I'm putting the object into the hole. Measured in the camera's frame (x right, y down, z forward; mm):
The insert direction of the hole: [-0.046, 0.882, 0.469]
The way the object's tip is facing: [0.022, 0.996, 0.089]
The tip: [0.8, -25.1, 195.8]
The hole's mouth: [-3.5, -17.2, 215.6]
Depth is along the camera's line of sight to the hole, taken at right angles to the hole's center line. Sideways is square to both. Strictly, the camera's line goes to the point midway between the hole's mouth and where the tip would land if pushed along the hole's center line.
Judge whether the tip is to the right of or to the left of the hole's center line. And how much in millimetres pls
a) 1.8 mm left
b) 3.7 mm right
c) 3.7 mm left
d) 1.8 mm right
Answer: b
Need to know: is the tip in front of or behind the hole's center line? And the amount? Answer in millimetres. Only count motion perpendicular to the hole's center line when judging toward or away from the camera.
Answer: 13.7 mm in front
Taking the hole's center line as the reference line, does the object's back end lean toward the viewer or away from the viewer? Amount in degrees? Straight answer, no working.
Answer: 22.9 degrees away
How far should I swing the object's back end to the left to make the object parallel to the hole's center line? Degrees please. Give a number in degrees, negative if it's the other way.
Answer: -4.0
